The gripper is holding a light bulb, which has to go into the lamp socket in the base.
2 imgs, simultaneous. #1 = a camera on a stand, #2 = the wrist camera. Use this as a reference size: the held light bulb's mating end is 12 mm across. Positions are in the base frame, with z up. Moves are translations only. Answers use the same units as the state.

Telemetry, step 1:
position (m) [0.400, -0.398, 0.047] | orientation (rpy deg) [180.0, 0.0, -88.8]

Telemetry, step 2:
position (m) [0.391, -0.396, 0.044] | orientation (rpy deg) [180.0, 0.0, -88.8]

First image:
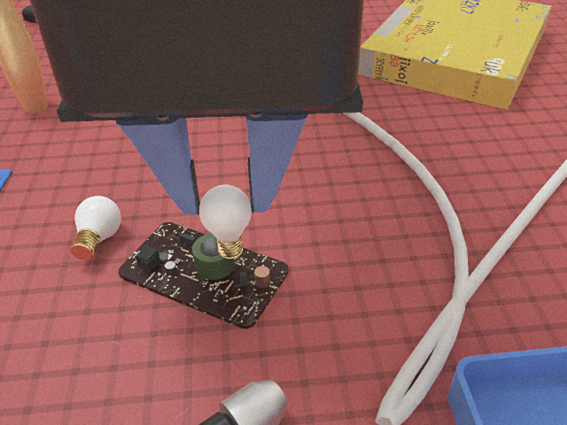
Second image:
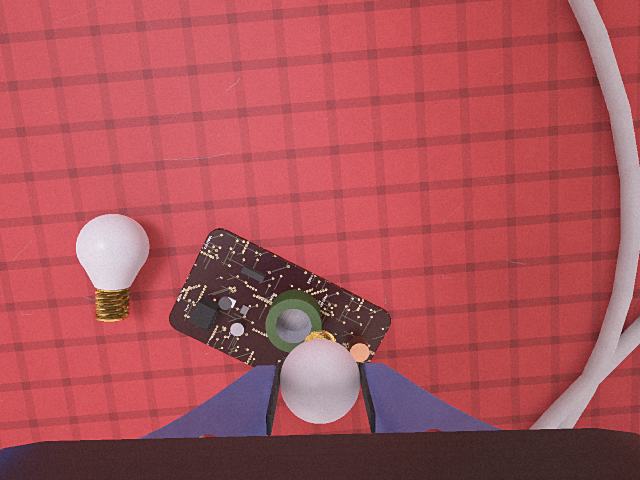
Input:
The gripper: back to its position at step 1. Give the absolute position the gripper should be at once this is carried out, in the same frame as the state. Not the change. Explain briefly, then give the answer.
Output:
Now at [0.391, -0.396, 0.044]
Move by [0.009, -0.002, 0.003]
x: 0.391 + 0.009 = 0.400
y: -0.396 - 0.002 = -0.398
z: 0.044 + 0.003 = 0.047
Answer: [0.400, -0.398, 0.047]
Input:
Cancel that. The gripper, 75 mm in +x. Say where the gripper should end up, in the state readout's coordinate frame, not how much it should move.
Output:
[0.466, -0.396, 0.044]
